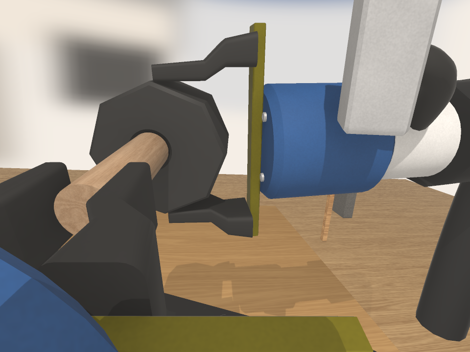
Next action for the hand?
It's lined up and straight, so guide it straight in.
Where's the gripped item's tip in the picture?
(150, 150)
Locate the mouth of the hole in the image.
(150, 150)
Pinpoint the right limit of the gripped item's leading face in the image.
(168, 150)
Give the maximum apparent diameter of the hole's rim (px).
40 px
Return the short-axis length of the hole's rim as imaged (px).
35 px
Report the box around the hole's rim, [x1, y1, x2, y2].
[130, 132, 169, 168]
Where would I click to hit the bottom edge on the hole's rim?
(152, 168)
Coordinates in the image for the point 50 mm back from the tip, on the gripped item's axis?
(105, 195)
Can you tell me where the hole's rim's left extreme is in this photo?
(131, 150)
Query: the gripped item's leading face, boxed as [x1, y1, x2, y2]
[131, 132, 168, 167]
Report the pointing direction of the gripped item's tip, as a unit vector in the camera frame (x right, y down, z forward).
[0.00, -0.38, 0.92]
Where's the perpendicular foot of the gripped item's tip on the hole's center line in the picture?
(150, 150)
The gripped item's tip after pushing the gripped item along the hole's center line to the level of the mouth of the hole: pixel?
(150, 150)
